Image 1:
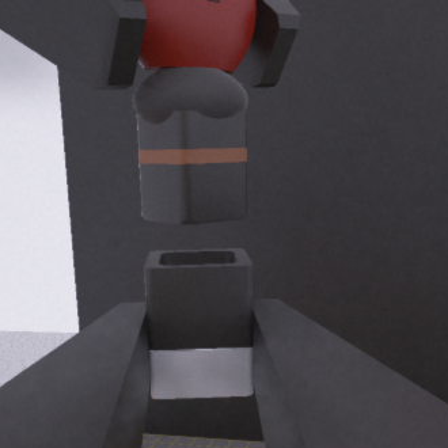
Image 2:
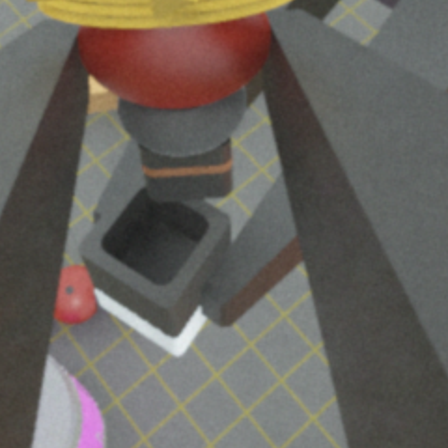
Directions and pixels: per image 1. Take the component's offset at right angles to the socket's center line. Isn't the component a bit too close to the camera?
Yes
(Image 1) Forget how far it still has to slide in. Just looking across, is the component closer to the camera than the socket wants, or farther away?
closer
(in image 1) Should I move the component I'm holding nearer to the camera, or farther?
I should move it farther.
